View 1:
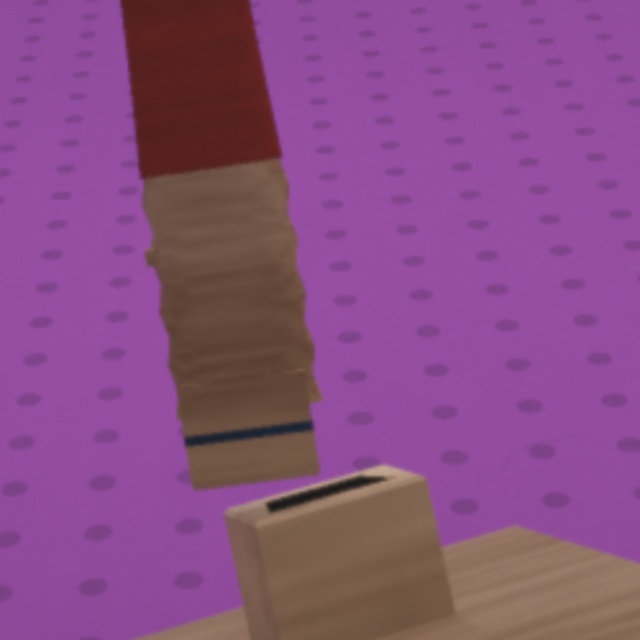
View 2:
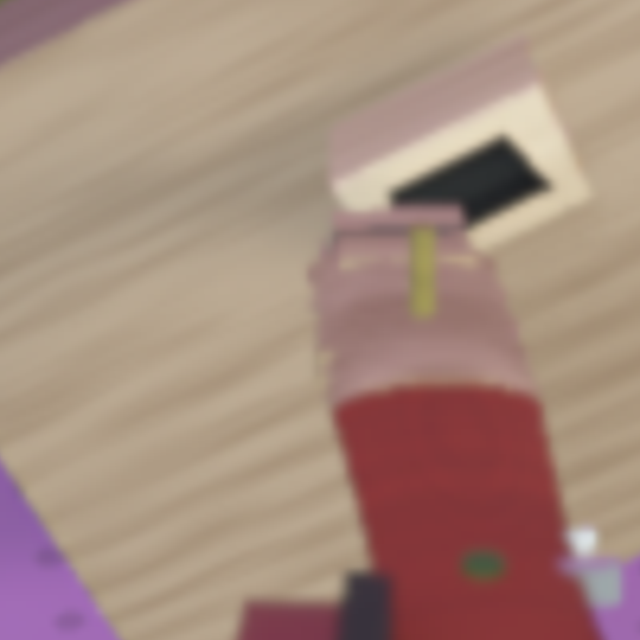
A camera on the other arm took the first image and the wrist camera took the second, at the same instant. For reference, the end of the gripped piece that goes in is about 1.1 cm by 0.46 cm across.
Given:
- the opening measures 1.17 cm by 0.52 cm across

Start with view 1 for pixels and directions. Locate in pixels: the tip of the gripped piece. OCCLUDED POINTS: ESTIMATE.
(260, 477)

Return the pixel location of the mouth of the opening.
(323, 491)

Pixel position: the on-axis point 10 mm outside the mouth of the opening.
(298, 378)

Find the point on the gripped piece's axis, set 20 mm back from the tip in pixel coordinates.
(223, 245)

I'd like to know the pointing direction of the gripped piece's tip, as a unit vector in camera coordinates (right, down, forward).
[0.16, 0.99, 0.05]

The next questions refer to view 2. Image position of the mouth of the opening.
(462, 193)

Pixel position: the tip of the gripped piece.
(395, 239)

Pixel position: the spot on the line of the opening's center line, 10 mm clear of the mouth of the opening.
(471, 247)

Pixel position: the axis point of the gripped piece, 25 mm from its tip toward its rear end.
(434, 398)

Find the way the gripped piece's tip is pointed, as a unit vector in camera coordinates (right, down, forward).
[-0.10, -0.52, 0.85]

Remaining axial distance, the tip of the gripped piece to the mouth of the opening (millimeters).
2.7 mm

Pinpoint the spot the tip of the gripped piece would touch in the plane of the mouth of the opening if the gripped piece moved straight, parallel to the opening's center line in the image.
(394, 225)

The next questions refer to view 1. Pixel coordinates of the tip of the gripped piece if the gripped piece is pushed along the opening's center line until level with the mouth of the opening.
(266, 507)

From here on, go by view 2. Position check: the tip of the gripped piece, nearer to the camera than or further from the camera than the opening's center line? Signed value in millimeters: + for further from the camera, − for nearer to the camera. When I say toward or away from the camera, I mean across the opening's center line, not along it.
1.6

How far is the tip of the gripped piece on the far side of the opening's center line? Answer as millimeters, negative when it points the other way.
1.6

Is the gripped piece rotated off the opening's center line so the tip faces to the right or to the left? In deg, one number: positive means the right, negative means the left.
-3

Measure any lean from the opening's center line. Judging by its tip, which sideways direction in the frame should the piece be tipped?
Right

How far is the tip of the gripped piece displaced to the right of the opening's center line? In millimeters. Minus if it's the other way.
-4.9

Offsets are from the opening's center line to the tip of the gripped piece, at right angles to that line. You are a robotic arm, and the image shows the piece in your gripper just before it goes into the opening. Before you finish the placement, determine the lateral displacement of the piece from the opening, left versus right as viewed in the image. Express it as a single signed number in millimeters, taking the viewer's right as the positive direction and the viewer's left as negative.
-4.9 mm

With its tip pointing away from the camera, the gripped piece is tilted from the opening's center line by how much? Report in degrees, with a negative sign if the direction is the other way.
-1

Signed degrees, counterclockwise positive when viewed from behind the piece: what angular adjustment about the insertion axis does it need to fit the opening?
+27

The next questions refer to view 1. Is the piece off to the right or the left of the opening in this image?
The left

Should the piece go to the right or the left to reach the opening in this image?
The right
